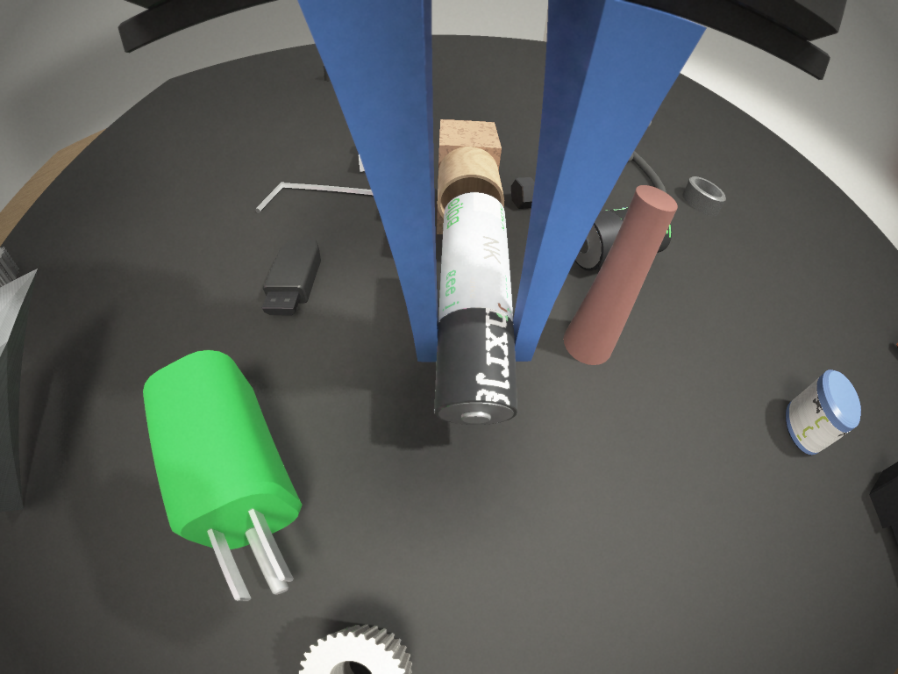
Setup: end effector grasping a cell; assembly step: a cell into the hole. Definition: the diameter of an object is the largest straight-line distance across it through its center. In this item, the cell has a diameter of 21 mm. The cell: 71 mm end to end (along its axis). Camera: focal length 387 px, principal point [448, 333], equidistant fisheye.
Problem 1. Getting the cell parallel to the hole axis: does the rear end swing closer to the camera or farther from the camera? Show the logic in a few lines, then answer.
Leading end at [474, 214]
50 mm back along its center line: [475, 344]
If it were straight, that would be at [483, 327]
The difference has a component of 17.6 px farther from the camera
At about 2.29 px/mm, that's 17.6 / 2.29 = 7.7 mm
Its rear end leans asin(7.7 / 50) = 9° that way, so its leading end points closer to the camera
Answer: Closer
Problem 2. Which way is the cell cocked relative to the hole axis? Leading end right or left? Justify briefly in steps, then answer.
Leading end at [474, 214]
50 mm back along its center line: [475, 344]
If it were straight, that would be at [483, 327]
The difference has a component of 8.8 px left
At about 3.79 px/mm, that's 8.8 / 3.79 = 2.3 mm
Its rear end leans asin(2.3 / 50) = 3° that way, so its leading end points right
Answer: Right
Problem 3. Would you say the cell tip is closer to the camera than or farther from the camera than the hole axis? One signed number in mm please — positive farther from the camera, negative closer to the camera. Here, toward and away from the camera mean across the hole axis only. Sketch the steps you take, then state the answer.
Leading end at [474, 214], hole at [470, 203]
Gap along the axis ≈ 13.9 mm
Pushed straight in, it lands at [472, 193]
Its miss has a component of 9.6 px closer to the camera
Scale that way ≈ 2.2 px/mm
Offset = 9.6 / 2.2 = 4.4 mm
Answer: -4.4
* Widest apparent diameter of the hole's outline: 61 px
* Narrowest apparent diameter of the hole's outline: 50 px
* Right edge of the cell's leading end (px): [504, 213]
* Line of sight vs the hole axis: 33 degrees
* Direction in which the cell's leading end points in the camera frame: [0.03, -0.88, 0.48]
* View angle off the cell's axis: 44 degrees
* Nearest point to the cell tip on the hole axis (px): [472, 224]
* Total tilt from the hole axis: 9 degrees
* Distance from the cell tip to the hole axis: 4.4 mm
